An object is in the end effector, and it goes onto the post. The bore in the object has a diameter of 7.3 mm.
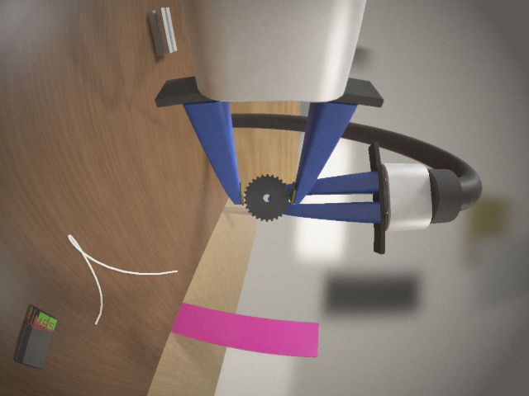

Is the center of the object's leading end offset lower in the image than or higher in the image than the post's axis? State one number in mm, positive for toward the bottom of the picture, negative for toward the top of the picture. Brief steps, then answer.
Leading end at (266, 198), post at (270, 198)
Gap along the axis ≈ 7.6 mm
Pushed straight on, it lands at (267, 198)
Its miss has a component of 0.1 px toward the top of the picture
Scale that way ≈ 0.99 px/mm
Offset = 0.1 / 0.99 = 0.1 mm
So: -0.1
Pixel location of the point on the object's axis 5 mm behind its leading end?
(267, 197)
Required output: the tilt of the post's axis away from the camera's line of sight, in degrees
8°
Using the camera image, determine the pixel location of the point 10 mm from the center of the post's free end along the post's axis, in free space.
(269, 197)
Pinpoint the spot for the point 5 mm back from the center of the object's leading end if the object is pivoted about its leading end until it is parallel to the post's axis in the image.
(266, 197)
